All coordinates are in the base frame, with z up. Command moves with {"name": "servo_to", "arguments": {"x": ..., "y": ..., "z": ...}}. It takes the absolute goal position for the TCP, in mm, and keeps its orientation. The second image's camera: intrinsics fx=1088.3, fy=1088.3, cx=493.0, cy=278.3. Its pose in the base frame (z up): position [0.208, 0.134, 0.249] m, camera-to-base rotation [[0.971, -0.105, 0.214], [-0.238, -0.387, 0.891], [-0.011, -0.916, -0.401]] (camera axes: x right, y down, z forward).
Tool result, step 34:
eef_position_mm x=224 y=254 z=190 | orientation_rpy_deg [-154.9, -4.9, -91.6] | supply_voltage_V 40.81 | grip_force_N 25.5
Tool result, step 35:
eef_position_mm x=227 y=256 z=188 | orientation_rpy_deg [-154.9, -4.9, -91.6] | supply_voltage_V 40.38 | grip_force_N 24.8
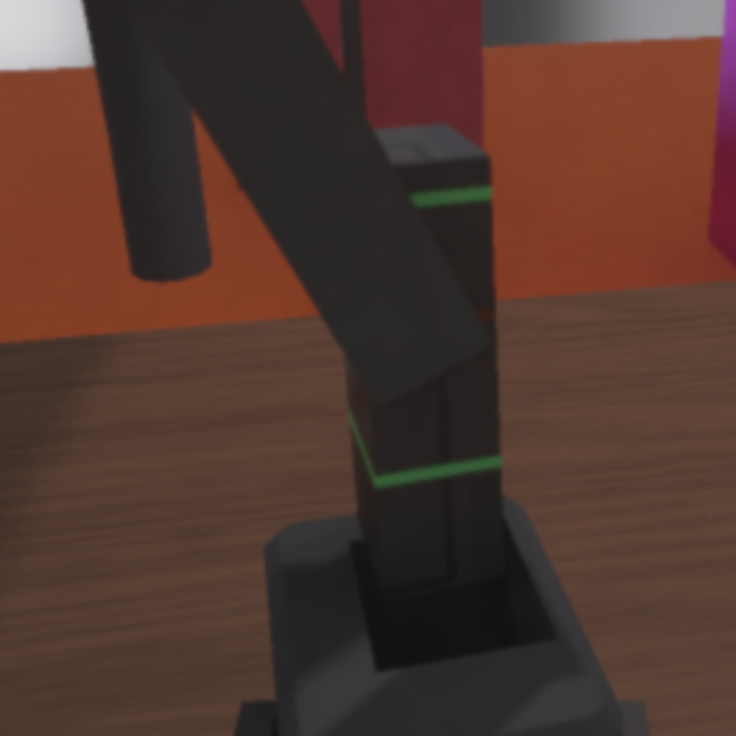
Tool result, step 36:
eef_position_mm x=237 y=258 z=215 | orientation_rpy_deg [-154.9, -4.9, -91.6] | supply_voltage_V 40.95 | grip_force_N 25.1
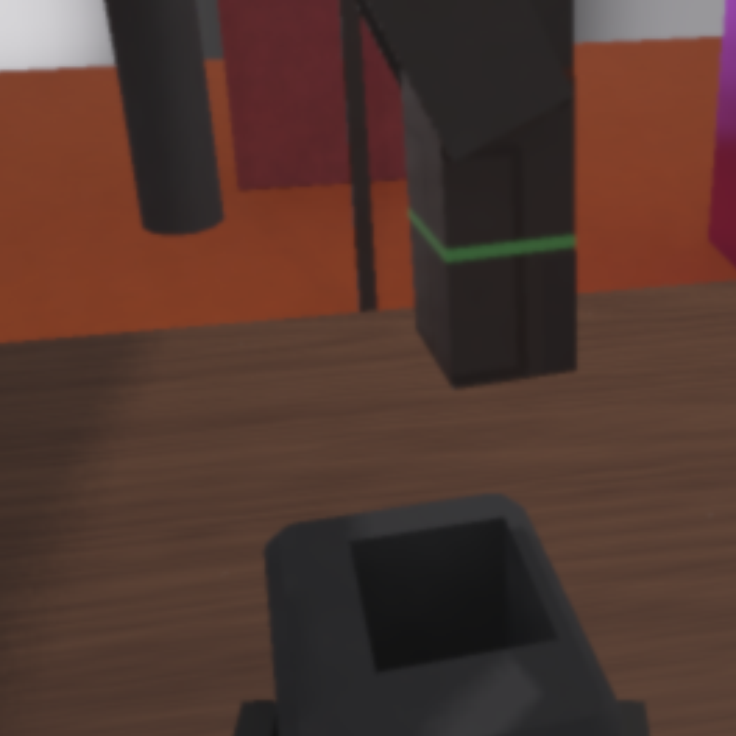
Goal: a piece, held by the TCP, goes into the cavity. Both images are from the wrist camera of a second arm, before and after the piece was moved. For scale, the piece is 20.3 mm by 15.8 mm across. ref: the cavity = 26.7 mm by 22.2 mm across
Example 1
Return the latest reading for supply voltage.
40.95 V
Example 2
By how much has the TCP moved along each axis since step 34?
x=13 y=4 z=25
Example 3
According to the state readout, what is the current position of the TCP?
x=237 y=258 z=215
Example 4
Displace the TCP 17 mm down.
{"name": "servo_to", "arguments": {"x": 237, "y": 258, "z": 198}}
